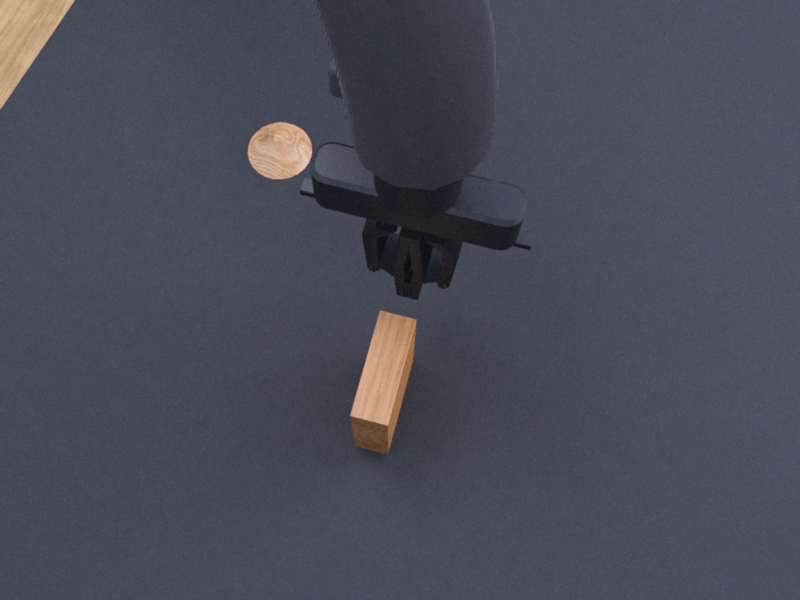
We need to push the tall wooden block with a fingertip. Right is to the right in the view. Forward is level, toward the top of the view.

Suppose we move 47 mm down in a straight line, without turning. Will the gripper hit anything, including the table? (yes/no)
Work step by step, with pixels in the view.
Path of the gripper's tip: (411, 281) to (409, 305)
Height above the table: 55 mm to 8 mm
Nothing is in the way.
Answer: no
